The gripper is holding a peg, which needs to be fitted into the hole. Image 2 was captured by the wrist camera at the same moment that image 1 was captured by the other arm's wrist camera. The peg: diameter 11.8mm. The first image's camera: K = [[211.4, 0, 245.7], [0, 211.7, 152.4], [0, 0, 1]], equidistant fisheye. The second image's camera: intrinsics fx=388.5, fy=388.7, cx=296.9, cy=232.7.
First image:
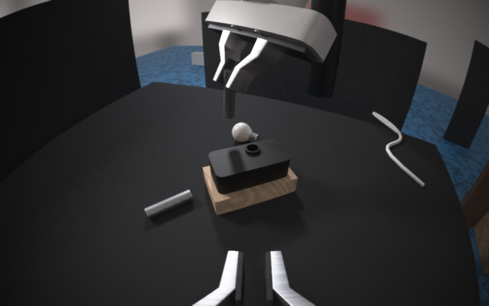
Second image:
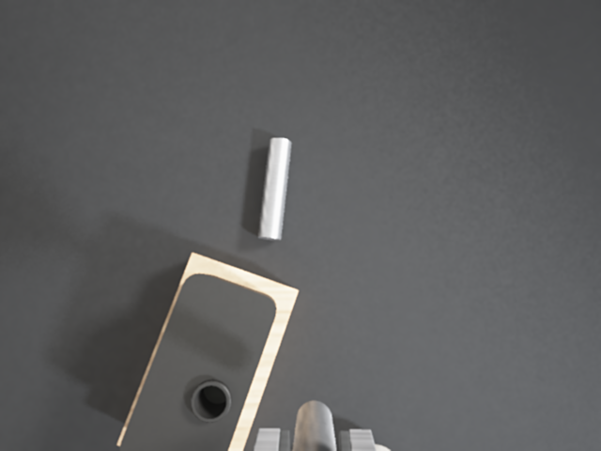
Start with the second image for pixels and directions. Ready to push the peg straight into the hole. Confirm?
Not yet. Swing the peg's back end 5° right, pivoting on its tip. Shift the peg 37.7 mm left and 5.7 mm to the far side. Then guide it straight in.
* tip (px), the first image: [229, 116]
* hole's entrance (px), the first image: [252, 147]
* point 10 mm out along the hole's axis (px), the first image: [252, 139]
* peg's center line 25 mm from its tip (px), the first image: [229, 95]
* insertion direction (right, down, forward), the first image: [0.00, 0.80, 0.61]
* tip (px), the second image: [314, 419]
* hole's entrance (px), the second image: [210, 402]
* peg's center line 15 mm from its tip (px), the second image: [314, 436]
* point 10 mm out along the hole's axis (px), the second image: [205, 410]
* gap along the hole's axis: 21.3 mm
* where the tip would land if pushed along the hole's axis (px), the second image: [309, 400]
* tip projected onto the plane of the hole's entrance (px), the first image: [229, 132]
